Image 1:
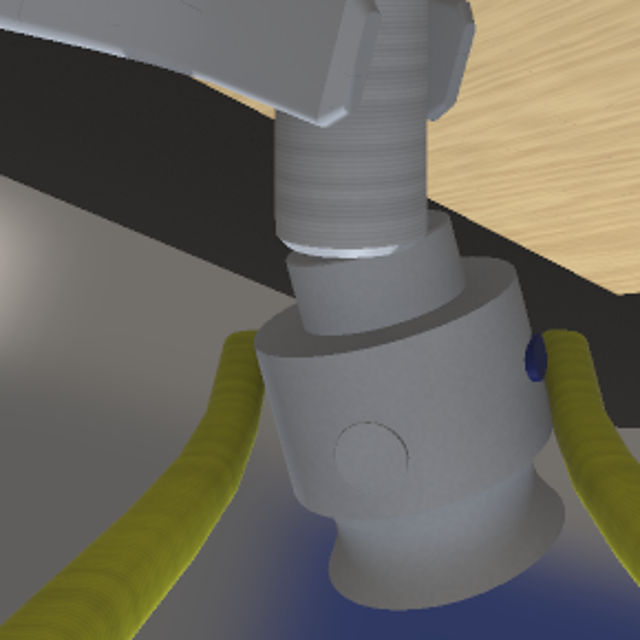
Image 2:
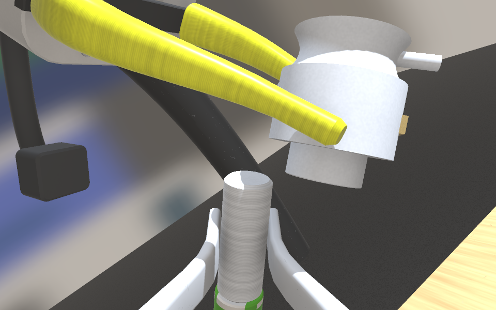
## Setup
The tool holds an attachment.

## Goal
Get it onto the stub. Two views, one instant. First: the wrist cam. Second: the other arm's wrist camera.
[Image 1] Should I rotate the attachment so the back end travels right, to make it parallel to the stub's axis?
No
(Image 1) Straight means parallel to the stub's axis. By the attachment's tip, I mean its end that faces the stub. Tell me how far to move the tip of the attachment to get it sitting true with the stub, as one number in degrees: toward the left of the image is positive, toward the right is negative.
-14.5°
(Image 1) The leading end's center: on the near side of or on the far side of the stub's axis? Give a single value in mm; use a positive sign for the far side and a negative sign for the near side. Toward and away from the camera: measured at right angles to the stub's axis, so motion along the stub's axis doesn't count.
27
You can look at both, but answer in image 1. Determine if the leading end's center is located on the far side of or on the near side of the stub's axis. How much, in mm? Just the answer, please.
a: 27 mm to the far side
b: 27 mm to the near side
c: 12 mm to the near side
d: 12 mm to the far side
a
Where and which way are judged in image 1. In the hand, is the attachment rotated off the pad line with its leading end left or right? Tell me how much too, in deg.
Left, 14.6°
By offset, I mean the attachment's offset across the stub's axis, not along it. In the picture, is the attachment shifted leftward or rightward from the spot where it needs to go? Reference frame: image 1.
It's shifted rightward.
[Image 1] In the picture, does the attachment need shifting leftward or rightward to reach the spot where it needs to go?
It needs shifting leftward.
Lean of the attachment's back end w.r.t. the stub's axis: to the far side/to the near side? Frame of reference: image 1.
Near side
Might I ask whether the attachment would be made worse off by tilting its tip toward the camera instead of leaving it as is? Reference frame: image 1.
No
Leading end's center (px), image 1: (367, 235)
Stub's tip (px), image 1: (351, 241)
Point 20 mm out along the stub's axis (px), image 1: (352, 404)
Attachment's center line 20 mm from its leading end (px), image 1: (401, 365)
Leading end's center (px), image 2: (322, 179)
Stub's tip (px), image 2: (248, 177)
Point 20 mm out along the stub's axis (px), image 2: (253, 123)
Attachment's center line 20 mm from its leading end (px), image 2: (334, 119)
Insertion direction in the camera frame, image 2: [-0.07, 0.96, 0.26]
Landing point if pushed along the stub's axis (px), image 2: (320, 196)
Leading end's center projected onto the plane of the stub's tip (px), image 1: (367, 197)
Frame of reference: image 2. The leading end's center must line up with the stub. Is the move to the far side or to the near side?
Far side
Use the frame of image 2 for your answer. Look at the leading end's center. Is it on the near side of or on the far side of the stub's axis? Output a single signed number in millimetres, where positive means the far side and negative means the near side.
-10
